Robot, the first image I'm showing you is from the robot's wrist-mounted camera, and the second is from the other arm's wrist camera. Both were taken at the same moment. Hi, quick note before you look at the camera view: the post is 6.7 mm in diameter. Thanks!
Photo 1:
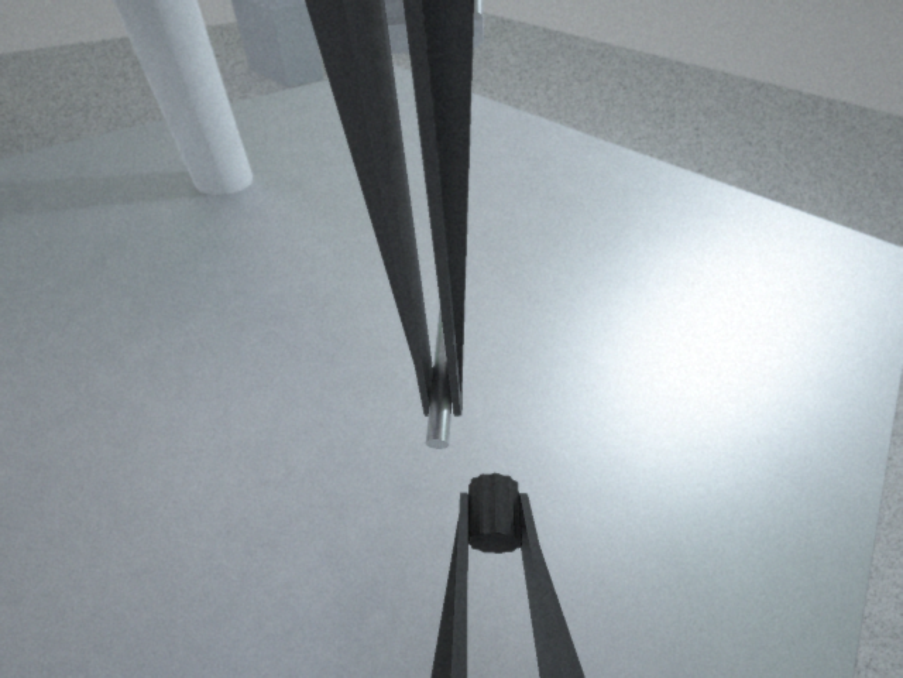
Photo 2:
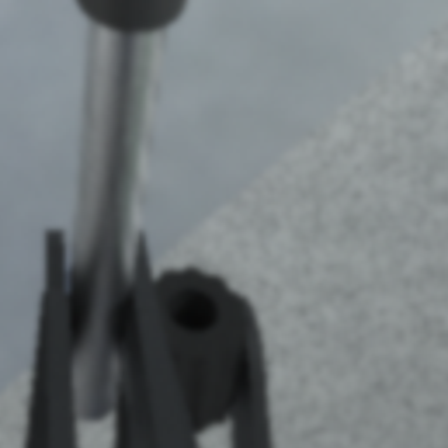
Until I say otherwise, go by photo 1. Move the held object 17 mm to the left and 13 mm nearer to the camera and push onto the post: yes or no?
No. Swing the held object's tail end 10° further from the camera, pivoting on its leading end. Then make that move, and slide it straight on.
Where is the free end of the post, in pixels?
(437, 444)
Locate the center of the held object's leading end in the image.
(493, 485)
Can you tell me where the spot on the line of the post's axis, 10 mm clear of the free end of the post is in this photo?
(434, 480)
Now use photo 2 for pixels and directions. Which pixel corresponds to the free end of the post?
(89, 393)
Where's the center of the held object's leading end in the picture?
(192, 309)
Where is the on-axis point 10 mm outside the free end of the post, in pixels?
(85, 430)
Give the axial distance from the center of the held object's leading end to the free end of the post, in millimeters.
6
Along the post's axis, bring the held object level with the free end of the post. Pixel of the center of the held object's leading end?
(198, 284)
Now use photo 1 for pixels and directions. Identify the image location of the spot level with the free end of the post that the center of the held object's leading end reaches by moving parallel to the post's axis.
(493, 464)
